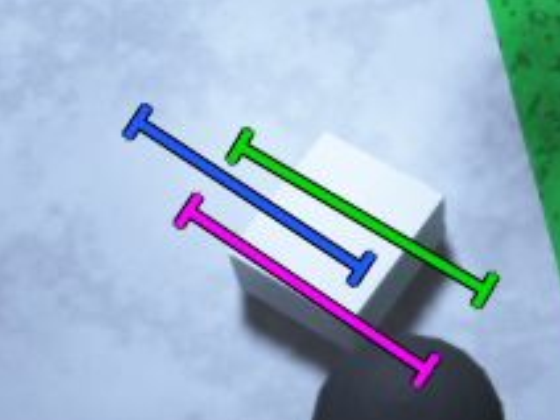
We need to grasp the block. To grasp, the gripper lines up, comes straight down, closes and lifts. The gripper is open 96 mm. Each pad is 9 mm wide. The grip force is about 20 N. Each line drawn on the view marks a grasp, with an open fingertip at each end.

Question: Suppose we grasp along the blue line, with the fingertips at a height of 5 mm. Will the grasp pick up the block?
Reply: No
